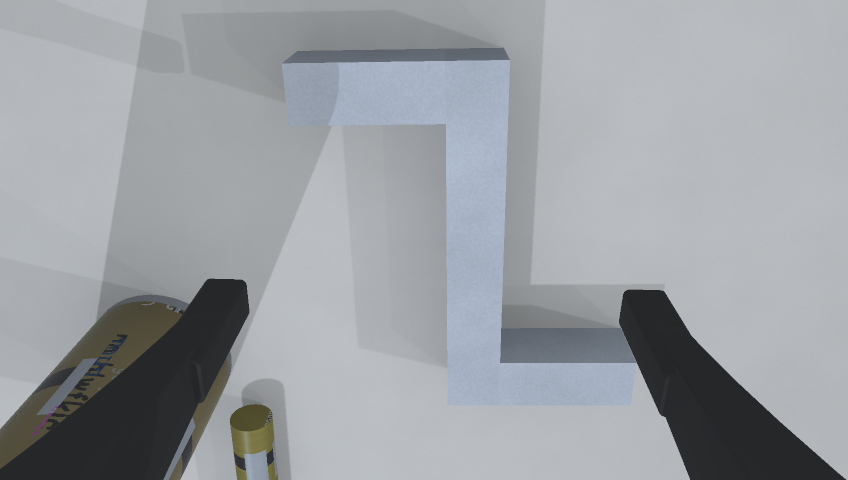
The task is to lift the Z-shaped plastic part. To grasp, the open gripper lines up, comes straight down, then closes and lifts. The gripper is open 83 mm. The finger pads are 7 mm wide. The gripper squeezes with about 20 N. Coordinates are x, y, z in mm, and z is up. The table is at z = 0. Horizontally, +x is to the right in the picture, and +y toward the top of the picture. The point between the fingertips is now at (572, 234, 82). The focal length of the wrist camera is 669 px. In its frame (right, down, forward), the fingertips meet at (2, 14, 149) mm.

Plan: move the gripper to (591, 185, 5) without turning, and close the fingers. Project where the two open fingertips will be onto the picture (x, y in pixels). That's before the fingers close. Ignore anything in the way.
(373, 310) and (605, 316)

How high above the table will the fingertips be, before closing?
5 mm

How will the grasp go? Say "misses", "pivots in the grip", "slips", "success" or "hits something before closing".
success

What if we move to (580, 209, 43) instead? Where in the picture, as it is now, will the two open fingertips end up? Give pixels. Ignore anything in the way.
(319, 307) and (604, 315)

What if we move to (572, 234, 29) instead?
(296, 208) and (576, 214)

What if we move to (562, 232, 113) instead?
(153, 386) and (604, 399)
